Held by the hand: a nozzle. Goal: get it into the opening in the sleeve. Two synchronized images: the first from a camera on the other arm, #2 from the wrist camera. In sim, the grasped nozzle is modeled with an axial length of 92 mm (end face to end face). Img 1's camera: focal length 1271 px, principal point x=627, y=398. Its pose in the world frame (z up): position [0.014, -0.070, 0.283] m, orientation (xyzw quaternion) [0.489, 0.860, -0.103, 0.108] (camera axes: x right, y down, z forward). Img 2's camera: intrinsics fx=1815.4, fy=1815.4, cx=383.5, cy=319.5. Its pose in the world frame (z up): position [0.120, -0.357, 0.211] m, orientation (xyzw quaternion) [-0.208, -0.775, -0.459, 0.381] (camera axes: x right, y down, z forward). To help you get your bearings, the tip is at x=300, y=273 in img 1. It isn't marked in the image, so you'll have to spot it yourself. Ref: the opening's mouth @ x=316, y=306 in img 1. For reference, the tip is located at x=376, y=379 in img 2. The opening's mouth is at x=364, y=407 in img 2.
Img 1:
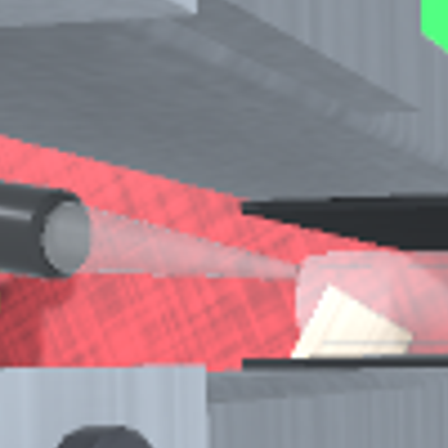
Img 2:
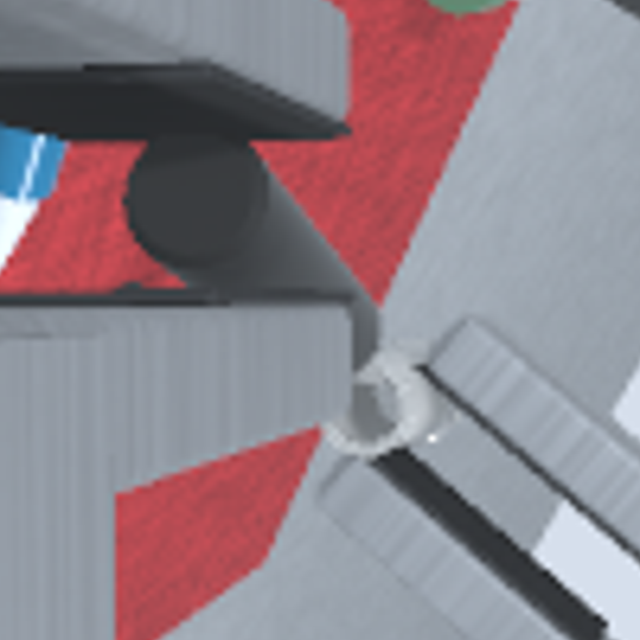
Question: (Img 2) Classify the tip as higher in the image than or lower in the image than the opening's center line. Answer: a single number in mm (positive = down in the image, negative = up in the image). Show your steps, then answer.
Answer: Tip at x=376, y=379, opening at x=364, y=407
Gap along the axis ≈ 2.3 mm
Pushed straight in, it lands at x=380, y=378
Its miss has a component of 28.9 px up in the image
Scale that way ≈ 7.82 px/mm
Offset = 28.9 / 7.82 = 3.7 mm
Answer: -3.7

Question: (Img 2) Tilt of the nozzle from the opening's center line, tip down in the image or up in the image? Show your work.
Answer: Tip at x=376, y=379
50 mm back along its center line: x=298, y=300
If it were straight, that would be at x=285, y=402
The difference has a component of 102.1 px up in the image
At about 10.05 px/mm, that's 102.1 / 10.05 = 10.2 mm
Its rear end leans asin(10.2 / 50) = 12° that way, so its tip points down in the image
Answer: down

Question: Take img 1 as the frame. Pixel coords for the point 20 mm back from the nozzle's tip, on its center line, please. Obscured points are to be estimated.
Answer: x=157, y=250

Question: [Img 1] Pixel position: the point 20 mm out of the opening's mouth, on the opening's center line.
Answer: x=161, y=310

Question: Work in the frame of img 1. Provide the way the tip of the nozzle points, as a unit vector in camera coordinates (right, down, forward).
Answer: [0.96, 0.17, -0.24]

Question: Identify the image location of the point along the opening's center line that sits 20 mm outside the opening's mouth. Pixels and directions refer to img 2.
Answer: x=331, y=417

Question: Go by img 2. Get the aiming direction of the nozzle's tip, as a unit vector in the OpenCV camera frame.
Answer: [0.15, 0.19, 0.97]

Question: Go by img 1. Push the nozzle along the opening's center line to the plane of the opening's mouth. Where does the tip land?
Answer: x=318, y=272

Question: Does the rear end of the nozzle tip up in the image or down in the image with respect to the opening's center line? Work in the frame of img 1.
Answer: up
